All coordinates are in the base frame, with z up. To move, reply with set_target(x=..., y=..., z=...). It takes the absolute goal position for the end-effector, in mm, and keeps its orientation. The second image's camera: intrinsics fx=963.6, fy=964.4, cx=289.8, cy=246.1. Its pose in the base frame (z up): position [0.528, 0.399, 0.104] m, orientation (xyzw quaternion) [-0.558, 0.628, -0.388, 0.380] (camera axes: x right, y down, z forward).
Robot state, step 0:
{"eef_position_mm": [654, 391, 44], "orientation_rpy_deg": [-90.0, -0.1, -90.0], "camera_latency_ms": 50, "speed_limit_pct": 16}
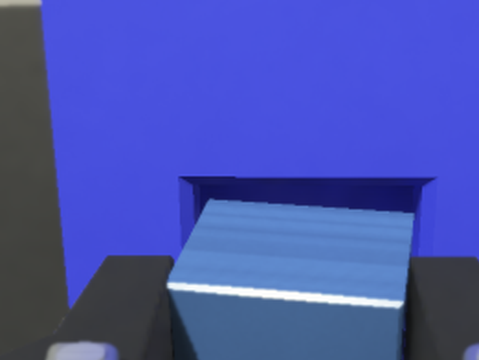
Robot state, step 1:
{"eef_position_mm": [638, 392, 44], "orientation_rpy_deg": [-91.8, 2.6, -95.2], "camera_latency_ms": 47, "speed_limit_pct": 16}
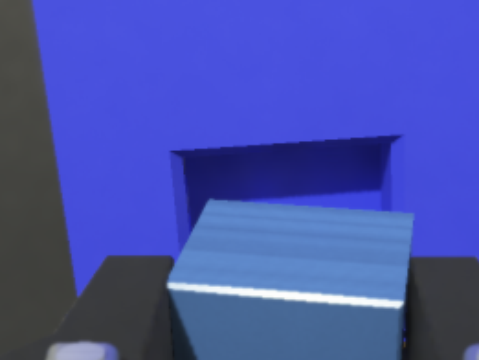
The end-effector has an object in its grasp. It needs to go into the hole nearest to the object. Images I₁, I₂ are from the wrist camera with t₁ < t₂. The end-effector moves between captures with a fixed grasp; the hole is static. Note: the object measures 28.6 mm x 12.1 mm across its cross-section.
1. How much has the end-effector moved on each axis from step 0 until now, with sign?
[-16, 1, 0]

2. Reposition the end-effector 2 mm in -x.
set_target(x=636, y=392, z=44)
